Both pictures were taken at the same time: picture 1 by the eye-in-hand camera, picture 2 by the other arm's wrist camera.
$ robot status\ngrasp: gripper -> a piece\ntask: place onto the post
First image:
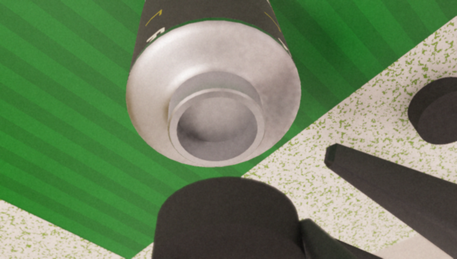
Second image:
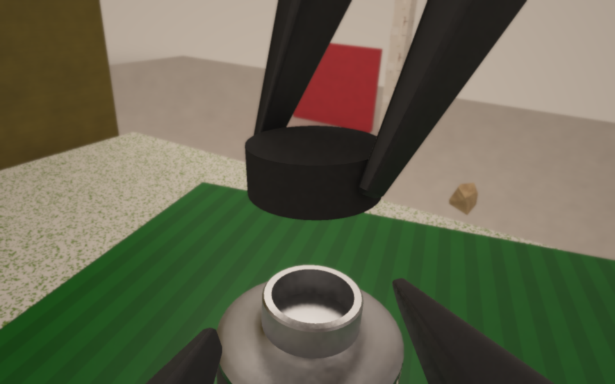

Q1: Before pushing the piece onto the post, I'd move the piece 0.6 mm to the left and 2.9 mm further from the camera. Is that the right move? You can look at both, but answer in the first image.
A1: No. That move goes the wrong way. Tilt the piece's rear end 4° to the right, pivoting on its leading end. Move the piece 0.6 mm to the left and 2.9 mm nearer to the camera. Then guide it straight on.
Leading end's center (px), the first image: (227, 225)
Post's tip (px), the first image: (217, 131)
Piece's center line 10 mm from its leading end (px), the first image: (228, 252)
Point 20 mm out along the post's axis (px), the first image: (220, 165)
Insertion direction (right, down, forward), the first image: [-0.08, -0.61, 0.79]
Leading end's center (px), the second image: (314, 190)
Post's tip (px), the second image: (312, 293)
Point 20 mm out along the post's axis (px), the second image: (316, 250)
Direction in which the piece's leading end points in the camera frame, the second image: [0.00, 0.92, 0.39]
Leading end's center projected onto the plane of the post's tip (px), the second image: (307, 296)
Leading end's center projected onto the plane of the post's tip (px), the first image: (219, 136)
